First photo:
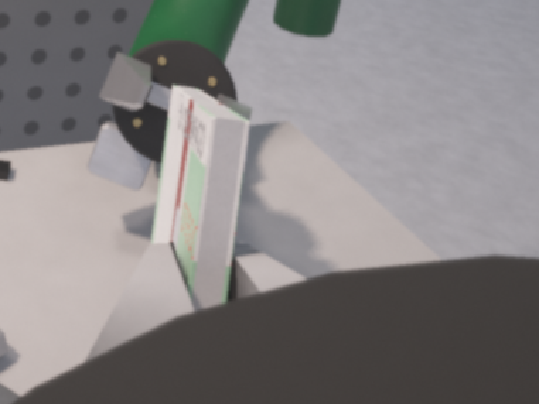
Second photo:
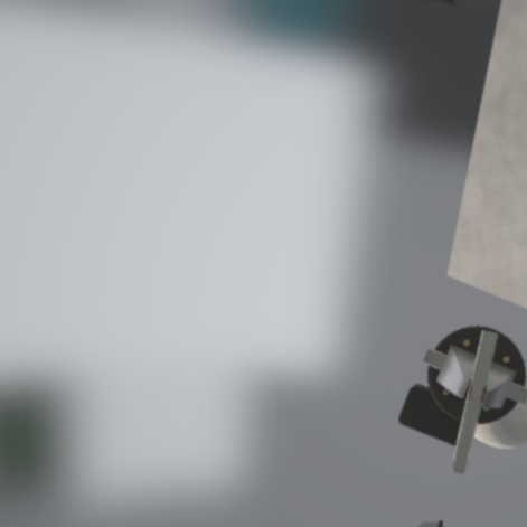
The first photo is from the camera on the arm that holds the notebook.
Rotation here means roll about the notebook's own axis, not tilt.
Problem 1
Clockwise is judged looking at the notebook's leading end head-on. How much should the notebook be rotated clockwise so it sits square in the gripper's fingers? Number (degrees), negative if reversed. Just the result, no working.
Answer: 9
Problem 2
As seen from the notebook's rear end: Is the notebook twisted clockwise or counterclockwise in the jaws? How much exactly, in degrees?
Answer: clockwise, 9°
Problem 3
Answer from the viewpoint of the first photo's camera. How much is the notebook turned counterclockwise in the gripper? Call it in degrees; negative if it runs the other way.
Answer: -9
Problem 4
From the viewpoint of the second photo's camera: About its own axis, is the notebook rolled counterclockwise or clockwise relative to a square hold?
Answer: counterclockwise
